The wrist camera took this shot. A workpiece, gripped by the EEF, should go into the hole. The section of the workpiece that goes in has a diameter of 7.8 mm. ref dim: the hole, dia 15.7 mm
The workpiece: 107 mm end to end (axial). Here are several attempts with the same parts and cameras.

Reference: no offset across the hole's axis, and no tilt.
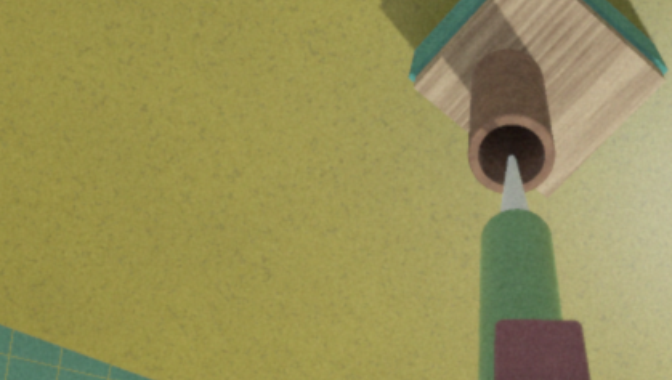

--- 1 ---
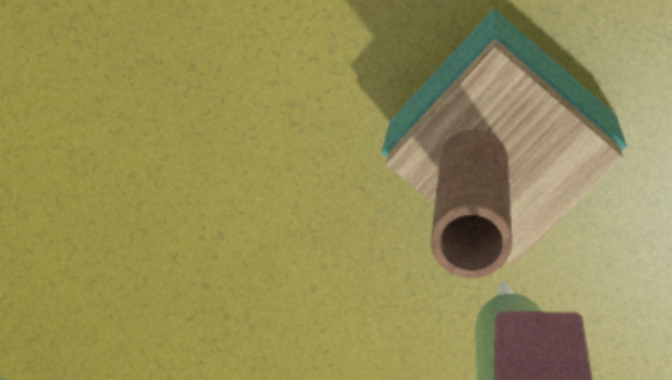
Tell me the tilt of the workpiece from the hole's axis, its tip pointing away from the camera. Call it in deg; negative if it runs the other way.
18

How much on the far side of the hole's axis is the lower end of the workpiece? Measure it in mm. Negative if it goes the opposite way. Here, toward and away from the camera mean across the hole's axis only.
3
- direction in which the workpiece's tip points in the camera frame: [-0.02, -0.03, 1.00]

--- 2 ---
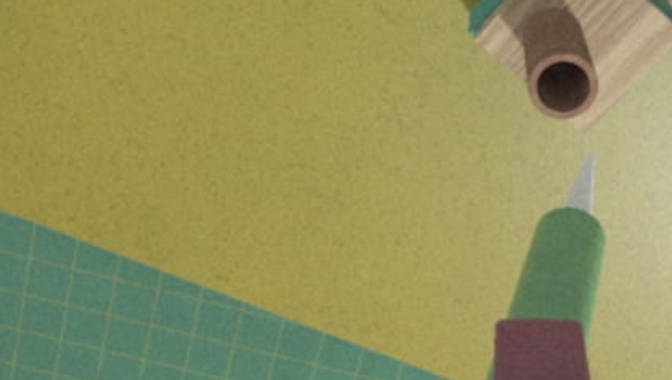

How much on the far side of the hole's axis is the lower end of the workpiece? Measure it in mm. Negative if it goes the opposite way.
-5
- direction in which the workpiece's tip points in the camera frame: [0.20, -0.34, 0.92]

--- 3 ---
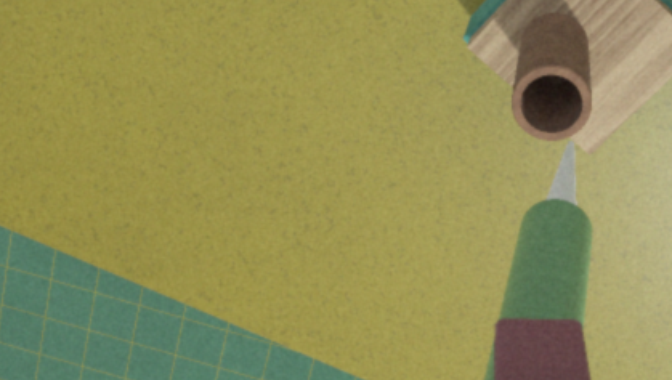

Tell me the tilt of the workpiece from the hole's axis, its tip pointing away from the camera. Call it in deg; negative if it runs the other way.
-2

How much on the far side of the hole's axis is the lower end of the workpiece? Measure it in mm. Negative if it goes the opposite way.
0
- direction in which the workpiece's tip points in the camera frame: [0.15, -0.37, 0.92]

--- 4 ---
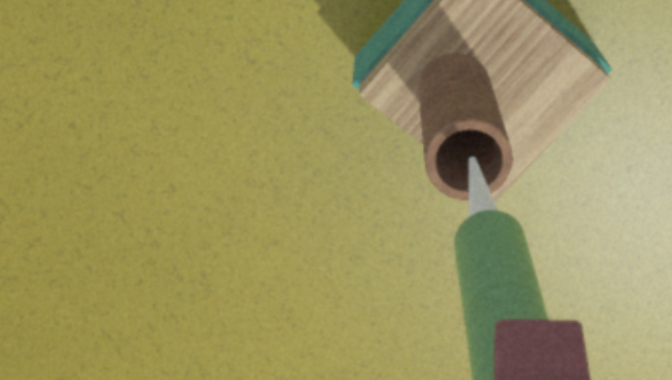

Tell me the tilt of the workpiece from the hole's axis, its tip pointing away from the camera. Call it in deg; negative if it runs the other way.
0

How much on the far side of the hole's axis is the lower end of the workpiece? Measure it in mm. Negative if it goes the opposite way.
0
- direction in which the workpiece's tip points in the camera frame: [-0.09, -0.33, 0.94]

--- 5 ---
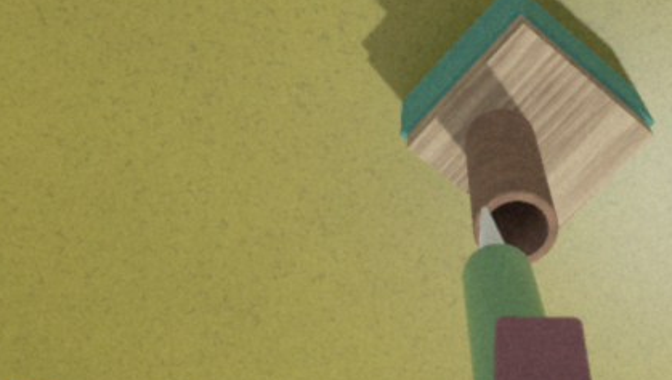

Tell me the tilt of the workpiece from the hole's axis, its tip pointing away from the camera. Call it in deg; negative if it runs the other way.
9

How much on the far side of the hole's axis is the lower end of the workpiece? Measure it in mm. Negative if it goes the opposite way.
-7
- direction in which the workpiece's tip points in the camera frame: [-0.06, -0.21, 0.98]

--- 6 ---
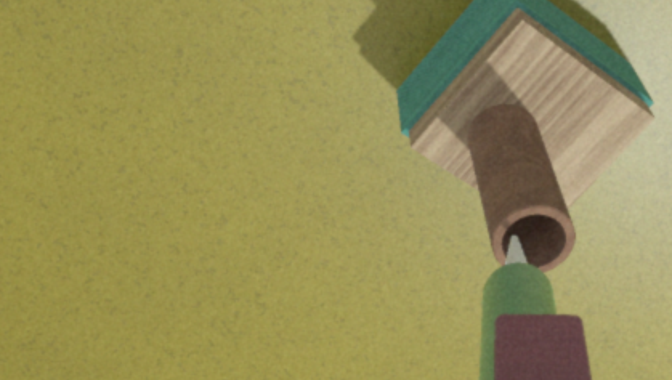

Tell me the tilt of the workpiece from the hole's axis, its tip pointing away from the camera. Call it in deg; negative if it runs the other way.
21

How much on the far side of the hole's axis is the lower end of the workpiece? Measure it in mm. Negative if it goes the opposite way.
-4
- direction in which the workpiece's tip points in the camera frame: [0.01, -0.14, 0.99]
